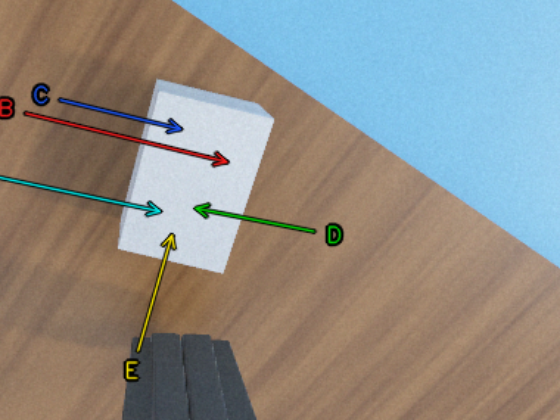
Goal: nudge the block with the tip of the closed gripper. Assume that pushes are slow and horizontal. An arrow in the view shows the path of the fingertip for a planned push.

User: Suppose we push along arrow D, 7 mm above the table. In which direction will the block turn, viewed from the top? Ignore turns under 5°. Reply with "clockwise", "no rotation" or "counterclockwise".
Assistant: clockwise
